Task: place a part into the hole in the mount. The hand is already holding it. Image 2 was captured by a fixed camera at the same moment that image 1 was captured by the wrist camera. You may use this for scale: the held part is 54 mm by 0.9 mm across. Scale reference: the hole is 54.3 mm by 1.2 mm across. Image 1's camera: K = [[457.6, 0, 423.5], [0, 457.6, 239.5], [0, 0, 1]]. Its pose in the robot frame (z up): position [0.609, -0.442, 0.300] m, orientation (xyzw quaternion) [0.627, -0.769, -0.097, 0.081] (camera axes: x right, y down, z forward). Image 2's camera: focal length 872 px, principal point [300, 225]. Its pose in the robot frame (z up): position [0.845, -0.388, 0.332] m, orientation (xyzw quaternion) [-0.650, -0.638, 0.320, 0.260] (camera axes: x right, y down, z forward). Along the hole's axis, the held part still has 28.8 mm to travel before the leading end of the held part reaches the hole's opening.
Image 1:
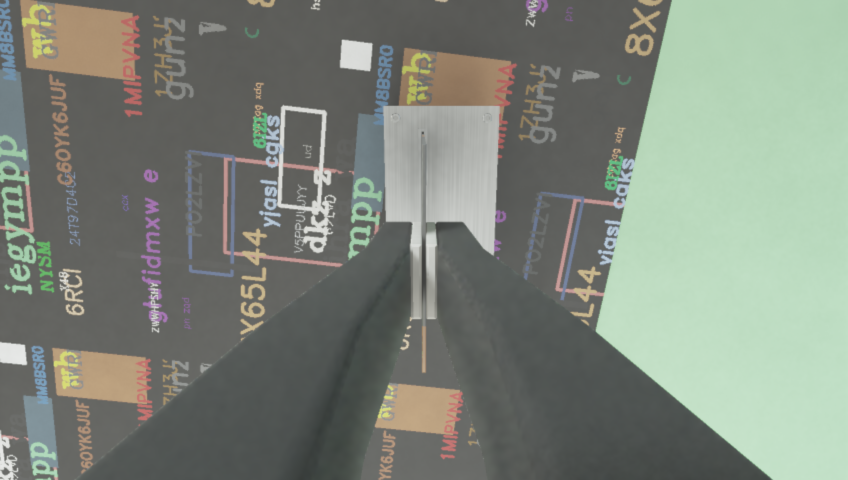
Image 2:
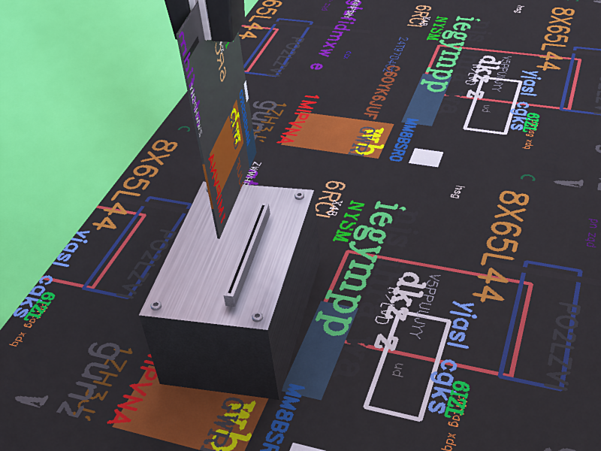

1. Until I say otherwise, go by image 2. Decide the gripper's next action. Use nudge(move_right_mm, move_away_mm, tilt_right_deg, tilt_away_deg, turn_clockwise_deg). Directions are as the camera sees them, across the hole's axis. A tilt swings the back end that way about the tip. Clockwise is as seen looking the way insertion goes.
nudge(0.0, -0.1, 0, 0, 0)
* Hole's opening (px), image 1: [422, 191]
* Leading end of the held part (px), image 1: [422, 201]
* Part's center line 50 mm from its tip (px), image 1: [423, 229]
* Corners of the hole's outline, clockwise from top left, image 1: [421, 134], [424, 134], [424, 244], [421, 244]
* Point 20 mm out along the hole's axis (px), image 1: [422, 198]
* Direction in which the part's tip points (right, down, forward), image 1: [-0.01, -0.25, 0.97]
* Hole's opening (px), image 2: [247, 246]
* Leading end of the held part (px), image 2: [238, 193]
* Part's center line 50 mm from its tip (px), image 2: [219, 85]
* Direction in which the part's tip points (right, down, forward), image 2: [0.09, 0.75, 0.66]
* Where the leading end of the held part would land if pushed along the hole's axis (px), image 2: [247, 246]
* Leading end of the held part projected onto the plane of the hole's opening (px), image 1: [422, 191]
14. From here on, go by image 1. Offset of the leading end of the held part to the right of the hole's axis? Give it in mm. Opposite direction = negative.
0
